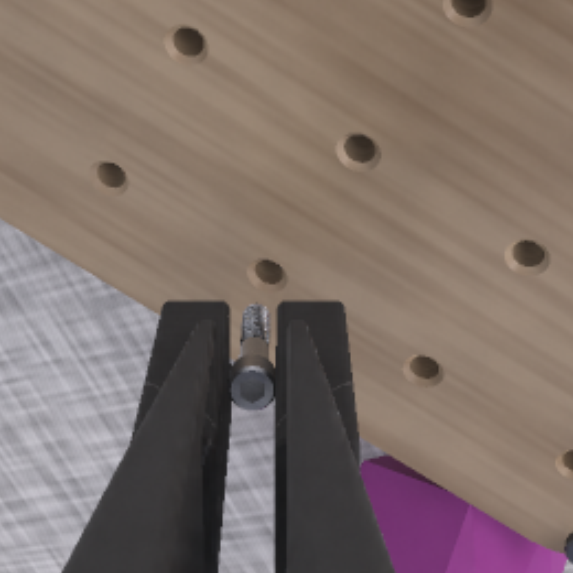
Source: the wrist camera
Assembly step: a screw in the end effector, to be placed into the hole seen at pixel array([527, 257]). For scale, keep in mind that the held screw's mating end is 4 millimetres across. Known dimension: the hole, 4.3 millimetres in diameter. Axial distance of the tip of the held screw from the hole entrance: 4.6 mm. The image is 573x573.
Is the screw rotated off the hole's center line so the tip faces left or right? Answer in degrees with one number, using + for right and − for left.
-11
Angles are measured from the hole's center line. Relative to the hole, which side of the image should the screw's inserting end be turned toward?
Right
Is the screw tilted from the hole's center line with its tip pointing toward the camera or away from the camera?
away
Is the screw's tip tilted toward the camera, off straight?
No.
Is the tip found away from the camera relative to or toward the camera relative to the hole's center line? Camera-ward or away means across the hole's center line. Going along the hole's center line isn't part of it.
away
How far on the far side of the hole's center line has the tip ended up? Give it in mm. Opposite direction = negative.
21.7
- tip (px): (256, 315)
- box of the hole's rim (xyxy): [511, 244, 543, 270]
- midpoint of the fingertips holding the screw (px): (253, 362)
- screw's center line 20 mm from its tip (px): (252, 376)
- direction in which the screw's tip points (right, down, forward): [0.00, -0.27, 0.96]
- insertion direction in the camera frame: [0.26, -0.52, 0.81]
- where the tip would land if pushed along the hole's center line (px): (265, 295)
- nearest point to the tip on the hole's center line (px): (523, 278)
